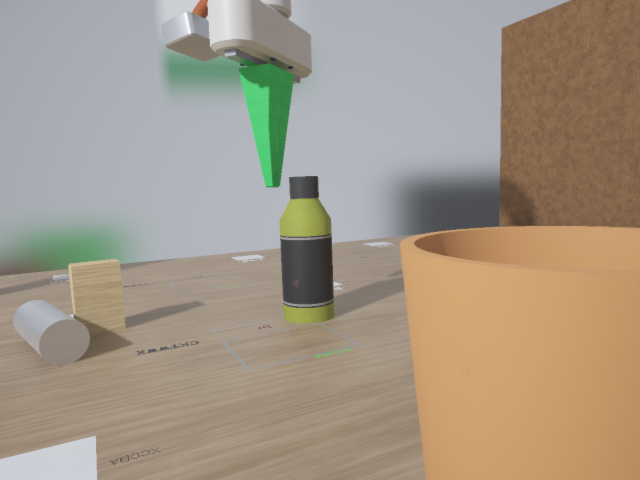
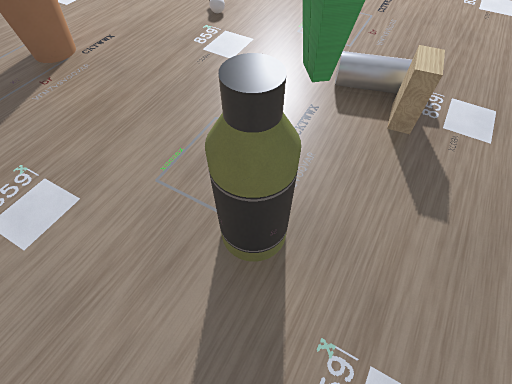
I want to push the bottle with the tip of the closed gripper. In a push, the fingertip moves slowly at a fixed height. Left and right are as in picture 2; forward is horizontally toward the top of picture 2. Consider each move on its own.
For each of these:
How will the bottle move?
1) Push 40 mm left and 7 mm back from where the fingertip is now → It starts to tip over.
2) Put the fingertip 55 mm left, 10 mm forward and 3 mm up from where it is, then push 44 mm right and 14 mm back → It starts to tip over.
